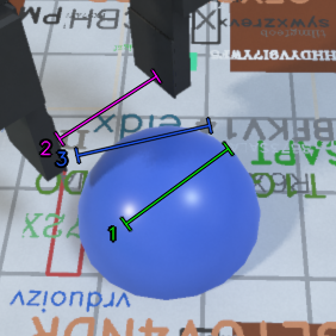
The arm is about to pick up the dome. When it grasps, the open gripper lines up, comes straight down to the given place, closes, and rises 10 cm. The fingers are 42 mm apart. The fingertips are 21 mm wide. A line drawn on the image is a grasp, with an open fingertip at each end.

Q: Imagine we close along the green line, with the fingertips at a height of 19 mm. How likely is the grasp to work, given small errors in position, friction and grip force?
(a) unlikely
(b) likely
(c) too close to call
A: a
